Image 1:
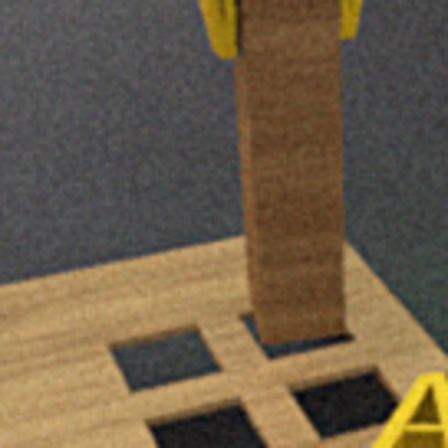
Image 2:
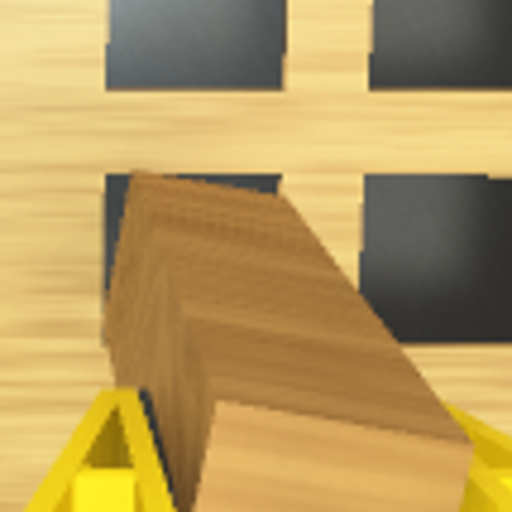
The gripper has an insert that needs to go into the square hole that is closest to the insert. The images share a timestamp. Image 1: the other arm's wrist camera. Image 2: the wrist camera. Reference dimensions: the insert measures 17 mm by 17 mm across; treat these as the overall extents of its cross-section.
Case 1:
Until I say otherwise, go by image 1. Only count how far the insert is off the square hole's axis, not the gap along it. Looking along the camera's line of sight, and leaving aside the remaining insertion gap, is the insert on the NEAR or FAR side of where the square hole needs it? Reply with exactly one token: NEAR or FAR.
NEAR
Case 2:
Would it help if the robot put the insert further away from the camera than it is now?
Yes
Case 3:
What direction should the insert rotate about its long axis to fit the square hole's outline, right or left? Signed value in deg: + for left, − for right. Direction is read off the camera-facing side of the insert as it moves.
-9.9
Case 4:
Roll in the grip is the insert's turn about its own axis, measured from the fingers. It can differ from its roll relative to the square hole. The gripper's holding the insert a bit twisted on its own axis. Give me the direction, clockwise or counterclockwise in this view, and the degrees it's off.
Clockwise, 9.9°
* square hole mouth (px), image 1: (295, 326)
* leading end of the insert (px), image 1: (296, 317)
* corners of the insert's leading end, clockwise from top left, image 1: (249, 301), (327, 291), (345, 333), (263, 344)
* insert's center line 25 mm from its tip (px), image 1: (291, 210)
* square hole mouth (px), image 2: (190, 261)
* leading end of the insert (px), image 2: (193, 259)
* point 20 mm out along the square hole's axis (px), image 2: (206, 303)
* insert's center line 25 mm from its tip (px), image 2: (217, 314)
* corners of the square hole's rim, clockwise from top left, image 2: (104, 173), (281, 174), (274, 346), (101, 345)
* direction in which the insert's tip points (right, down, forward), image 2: [0.02, -0.24, 0.97]
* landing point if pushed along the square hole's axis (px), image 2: (191, 253)
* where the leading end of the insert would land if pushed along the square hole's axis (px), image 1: (296, 329)
